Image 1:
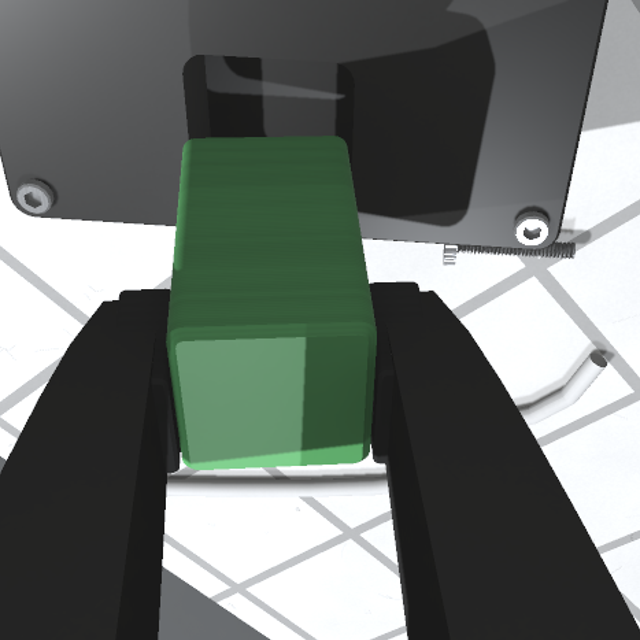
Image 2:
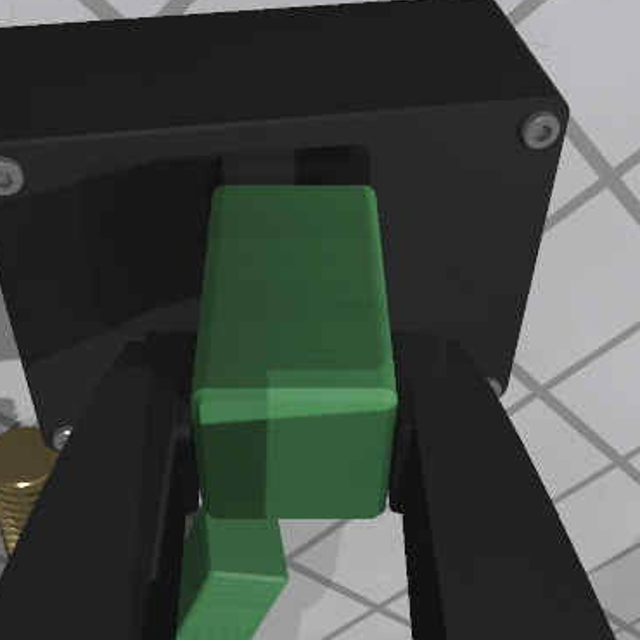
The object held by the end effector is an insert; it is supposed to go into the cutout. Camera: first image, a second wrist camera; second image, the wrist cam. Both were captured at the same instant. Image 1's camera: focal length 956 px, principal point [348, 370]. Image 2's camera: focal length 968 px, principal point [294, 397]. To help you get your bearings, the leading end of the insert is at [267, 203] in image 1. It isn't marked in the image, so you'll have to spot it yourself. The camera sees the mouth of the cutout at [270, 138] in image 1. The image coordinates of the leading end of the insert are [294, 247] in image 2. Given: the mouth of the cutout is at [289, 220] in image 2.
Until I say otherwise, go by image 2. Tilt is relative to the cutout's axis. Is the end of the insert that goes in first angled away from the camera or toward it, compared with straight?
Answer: away

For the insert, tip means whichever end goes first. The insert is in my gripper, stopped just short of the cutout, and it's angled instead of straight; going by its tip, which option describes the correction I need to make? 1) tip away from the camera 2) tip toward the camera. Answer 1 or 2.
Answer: 2

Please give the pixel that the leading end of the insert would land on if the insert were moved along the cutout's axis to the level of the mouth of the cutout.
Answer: [281, 200]

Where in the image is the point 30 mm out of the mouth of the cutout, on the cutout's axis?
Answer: [318, 330]

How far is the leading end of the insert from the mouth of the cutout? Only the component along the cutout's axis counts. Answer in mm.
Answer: 14 mm

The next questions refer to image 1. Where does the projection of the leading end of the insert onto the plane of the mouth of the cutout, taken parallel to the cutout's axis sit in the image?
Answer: [278, 161]

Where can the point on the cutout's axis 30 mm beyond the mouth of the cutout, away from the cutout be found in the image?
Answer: [242, 234]

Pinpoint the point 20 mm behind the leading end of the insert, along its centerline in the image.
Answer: [270, 276]

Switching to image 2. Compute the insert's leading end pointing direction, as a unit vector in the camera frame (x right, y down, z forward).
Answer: [0.00, -0.71, 0.71]

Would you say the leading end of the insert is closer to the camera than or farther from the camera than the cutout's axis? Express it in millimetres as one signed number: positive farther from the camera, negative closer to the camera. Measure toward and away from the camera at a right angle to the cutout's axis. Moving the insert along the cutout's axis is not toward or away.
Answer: -5

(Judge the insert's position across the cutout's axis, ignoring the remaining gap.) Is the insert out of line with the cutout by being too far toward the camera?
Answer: Yes

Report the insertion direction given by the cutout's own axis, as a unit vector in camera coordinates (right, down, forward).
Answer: [-0.16, -0.71, 0.69]

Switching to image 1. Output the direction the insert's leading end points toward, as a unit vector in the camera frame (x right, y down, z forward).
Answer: [-0.08, -0.68, 0.73]

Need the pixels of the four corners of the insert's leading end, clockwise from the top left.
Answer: [190, 141], [339, 138], [336, 258], [201, 262]

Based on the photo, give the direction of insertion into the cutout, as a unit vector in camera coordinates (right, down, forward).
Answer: [0.08, -0.66, 0.74]

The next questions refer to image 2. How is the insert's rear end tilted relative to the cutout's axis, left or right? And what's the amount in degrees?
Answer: 9 deg left

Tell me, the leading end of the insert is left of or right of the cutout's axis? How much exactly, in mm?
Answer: 0 mm

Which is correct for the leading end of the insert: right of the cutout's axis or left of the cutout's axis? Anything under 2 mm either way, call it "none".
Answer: none

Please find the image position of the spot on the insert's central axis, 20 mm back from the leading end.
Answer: [294, 326]

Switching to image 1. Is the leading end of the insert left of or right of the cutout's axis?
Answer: Right

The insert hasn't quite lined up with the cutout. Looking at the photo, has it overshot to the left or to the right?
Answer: It has overshot to the right.
